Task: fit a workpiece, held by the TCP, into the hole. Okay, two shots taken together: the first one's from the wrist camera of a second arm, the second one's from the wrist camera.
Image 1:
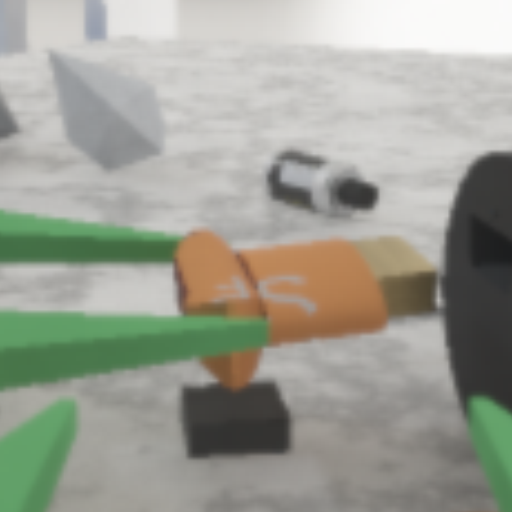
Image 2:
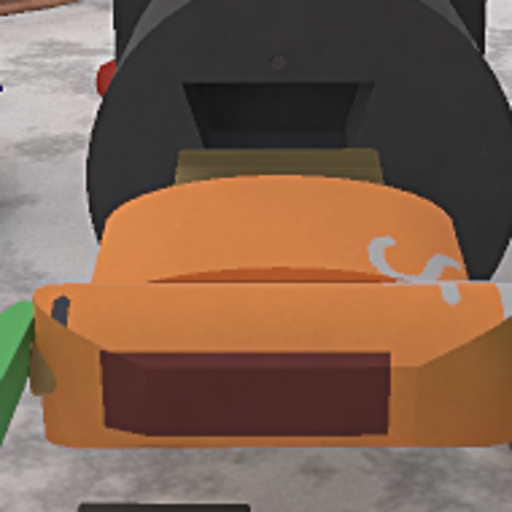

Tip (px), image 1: (419, 274)
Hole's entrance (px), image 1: (490, 254)
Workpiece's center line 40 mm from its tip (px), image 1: (227, 299)
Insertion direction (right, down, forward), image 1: [0.98, -0.03, 0.18]
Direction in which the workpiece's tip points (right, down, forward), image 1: [0.98, -0.12, 0.16]
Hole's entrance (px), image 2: (278, 119)
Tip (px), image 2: (278, 181)
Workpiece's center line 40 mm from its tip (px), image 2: (280, 352)
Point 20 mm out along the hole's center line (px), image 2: (278, 167)
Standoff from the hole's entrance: 15 mm
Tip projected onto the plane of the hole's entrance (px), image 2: (278, 144)
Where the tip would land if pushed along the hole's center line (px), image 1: (489, 271)
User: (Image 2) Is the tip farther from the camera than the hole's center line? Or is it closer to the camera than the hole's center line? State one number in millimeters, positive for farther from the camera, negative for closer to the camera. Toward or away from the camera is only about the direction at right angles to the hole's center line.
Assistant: 4
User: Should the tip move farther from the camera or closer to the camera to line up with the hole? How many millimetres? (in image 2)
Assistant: Closer, 4 mm
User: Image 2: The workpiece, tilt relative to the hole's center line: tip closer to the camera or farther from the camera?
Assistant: Closer
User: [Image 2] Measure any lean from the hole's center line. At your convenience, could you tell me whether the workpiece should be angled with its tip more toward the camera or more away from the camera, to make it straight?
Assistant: Away
